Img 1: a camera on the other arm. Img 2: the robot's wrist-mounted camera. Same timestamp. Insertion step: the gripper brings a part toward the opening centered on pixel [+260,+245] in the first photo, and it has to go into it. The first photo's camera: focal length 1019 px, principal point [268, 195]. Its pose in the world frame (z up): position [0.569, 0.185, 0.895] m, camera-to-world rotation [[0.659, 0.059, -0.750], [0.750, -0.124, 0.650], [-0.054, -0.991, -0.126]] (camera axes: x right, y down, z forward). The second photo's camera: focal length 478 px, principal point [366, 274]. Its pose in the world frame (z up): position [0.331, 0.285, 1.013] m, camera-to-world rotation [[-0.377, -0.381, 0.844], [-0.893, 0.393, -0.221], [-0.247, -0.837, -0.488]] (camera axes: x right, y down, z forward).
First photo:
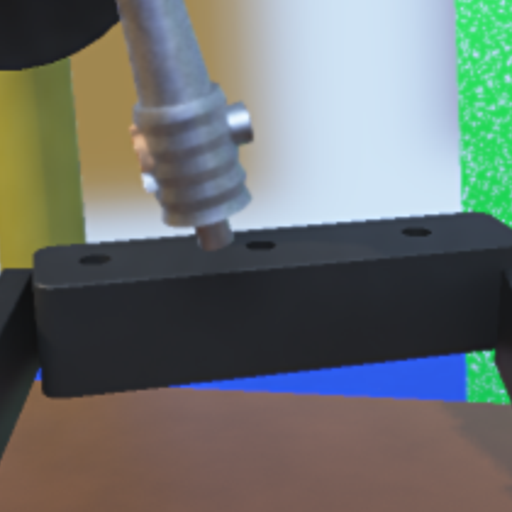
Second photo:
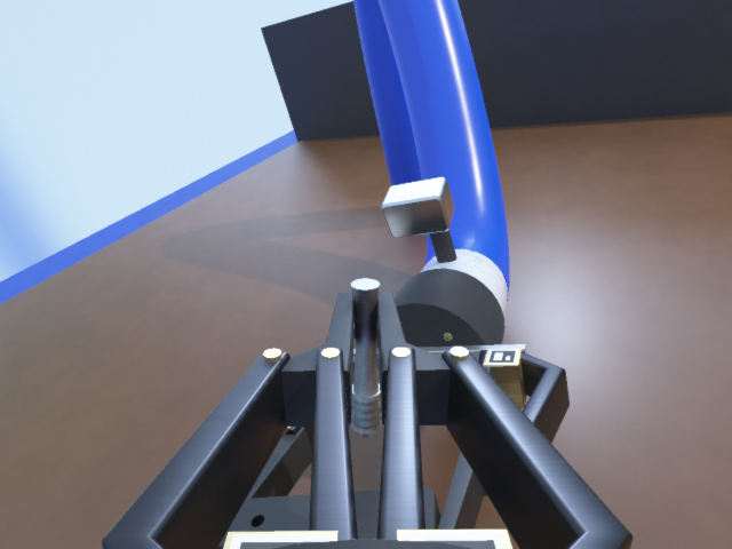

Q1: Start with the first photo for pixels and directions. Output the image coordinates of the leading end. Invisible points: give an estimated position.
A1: [216, 243]
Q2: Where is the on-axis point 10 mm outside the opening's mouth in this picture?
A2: [259, 186]
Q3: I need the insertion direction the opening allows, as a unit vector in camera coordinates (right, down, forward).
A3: [0.02, 0.96, 0.26]
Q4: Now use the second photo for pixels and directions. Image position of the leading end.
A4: [366, 433]
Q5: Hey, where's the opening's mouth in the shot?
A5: [329, 517]
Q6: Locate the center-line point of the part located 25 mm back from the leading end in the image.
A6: [366, 379]
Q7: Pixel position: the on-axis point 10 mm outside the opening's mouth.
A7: [321, 495]
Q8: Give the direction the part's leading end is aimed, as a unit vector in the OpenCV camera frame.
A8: [0.01, 0.93, 0.37]
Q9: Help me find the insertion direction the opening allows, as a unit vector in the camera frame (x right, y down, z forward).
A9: [0.23, 0.90, 0.36]
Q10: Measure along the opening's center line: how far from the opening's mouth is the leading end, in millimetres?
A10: 10 mm
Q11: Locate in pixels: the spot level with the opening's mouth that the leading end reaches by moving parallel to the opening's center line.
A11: [372, 454]
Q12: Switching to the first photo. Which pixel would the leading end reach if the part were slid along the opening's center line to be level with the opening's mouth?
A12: [219, 314]
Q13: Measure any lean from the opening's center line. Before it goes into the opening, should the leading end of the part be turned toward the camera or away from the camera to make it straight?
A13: toward
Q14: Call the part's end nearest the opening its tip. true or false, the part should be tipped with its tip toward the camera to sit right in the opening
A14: true
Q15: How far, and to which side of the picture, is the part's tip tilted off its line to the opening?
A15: 13° to the right
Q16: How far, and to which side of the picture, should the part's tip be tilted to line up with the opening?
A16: 13° to the left
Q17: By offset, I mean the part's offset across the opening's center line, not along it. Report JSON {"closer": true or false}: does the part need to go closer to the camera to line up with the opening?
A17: {"closer": false}
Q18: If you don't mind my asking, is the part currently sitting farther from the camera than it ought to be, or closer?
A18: closer
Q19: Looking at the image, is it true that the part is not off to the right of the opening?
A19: Yes
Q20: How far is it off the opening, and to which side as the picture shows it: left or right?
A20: 7 mm to the left
